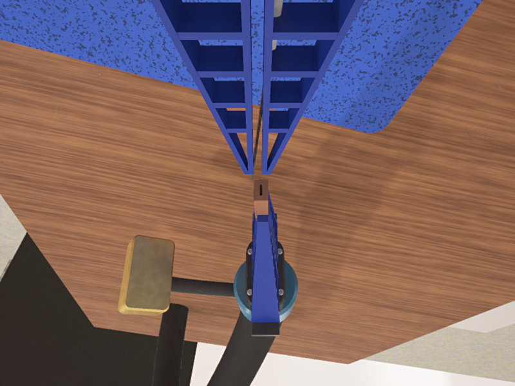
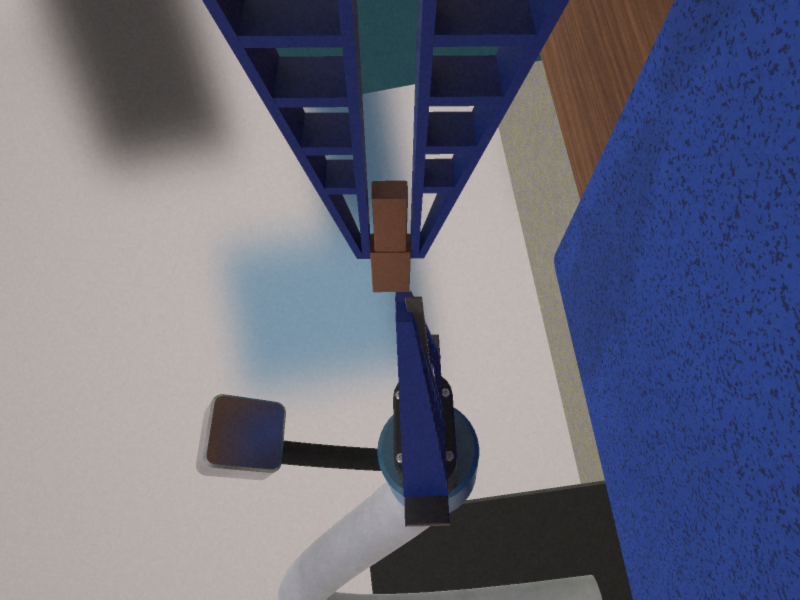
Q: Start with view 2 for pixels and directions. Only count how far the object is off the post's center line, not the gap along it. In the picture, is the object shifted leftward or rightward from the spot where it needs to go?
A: It's shifted leftward.
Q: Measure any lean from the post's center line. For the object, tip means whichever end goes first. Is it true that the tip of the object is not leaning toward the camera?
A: No
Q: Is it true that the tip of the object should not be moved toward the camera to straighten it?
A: Yes
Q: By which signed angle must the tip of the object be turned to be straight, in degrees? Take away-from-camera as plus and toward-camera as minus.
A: +6°
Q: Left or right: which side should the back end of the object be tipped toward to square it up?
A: Left
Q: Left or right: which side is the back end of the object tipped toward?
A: Right
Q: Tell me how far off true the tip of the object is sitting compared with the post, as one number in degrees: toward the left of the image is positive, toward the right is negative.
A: 6°
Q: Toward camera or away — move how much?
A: 5 mm toward the camera.
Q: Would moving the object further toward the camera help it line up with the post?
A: Yes
